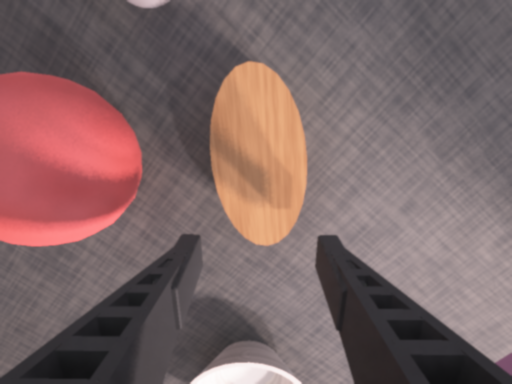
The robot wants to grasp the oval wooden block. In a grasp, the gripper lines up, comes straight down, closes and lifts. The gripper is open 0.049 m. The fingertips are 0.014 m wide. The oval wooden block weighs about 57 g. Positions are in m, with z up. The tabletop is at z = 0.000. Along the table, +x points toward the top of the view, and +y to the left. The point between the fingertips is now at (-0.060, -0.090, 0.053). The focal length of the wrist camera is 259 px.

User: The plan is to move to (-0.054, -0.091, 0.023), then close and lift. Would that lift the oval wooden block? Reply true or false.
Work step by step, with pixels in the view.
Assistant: Open fingertips: (214, 210) and (307, 210)
Their height above the table: 0.023 m
Way in: clear.
The fingers overlap it by 0.008 m from their tips.
Width at the pads: 0.039 m
Once gripped, the pads press on it about 15° from head-on.
Weight: about 57 g
Center of mass: (259, 157), 0.027 m horizontally from the middle of where it's gripped
The pads can hold that.
Answer: true
